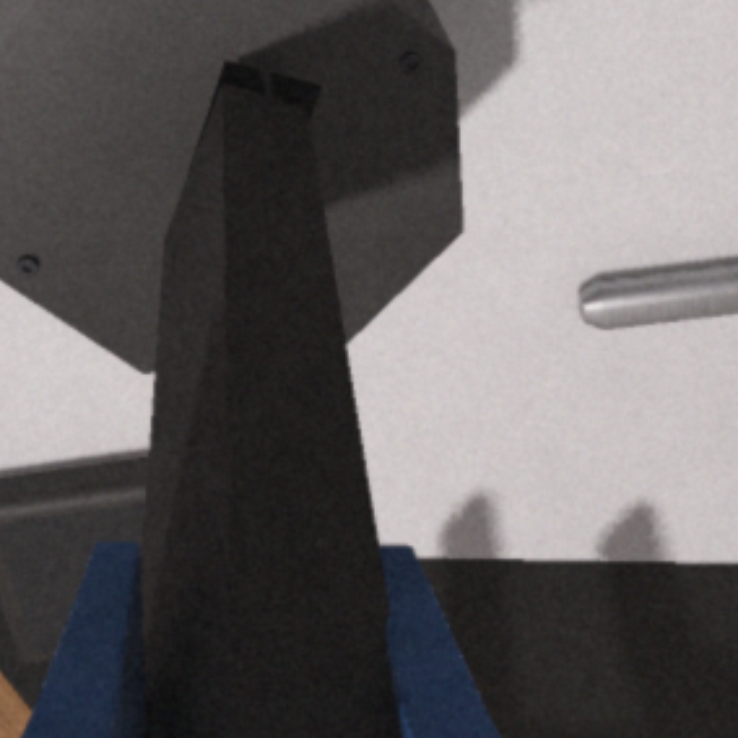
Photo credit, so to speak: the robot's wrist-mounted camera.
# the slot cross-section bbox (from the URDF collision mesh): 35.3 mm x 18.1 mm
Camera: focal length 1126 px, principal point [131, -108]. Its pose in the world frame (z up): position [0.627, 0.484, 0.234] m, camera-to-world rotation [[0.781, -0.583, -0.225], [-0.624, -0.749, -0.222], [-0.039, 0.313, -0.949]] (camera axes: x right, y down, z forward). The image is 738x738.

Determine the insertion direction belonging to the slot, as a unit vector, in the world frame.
[0.00, 0.00, -1.00]

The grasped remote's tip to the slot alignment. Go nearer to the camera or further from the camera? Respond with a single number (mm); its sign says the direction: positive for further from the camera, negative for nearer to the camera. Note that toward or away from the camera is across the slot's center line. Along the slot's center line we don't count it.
1

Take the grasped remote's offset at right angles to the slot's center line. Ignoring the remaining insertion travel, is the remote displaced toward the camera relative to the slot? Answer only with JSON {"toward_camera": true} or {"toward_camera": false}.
{"toward_camera": true}

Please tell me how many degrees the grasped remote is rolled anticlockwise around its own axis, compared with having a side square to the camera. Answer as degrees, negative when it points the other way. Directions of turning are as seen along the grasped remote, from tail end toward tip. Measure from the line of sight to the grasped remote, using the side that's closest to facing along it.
-20

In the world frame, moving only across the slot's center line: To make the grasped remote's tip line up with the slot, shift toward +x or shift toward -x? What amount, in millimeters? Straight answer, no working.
+x, 1 mm

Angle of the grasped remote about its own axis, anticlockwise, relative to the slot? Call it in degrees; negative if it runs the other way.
-2

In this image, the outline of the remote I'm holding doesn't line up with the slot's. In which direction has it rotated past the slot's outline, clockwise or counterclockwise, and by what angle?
Clockwise, 2°.

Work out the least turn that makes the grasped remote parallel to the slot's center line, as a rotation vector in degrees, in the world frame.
[2, 1, 0]

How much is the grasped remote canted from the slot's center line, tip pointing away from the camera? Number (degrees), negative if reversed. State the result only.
1

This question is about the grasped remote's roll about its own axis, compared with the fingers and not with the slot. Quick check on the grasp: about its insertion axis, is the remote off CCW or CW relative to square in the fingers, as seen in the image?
CW

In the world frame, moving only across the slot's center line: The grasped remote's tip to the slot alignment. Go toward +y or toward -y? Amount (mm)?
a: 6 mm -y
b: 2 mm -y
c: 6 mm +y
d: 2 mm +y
b

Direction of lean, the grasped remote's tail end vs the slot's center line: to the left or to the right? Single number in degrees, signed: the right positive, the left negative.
-2

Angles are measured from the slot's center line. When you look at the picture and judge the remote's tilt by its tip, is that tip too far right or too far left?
The tip is too far right.

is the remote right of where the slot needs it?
no

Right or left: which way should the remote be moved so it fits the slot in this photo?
right

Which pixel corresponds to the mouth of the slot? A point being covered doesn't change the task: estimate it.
[245, 156]

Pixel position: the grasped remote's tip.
[234, 170]

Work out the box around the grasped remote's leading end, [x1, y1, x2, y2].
[174, 88, 296, 249]

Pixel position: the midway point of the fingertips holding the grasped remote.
[256, 648]

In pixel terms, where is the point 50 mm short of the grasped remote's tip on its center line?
[240, 367]

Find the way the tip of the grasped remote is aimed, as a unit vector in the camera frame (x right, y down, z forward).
[0.07, -0.29, 0.95]

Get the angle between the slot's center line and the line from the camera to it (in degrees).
32°

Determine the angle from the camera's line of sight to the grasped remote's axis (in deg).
31°

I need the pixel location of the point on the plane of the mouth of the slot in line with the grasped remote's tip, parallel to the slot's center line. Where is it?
[232, 151]
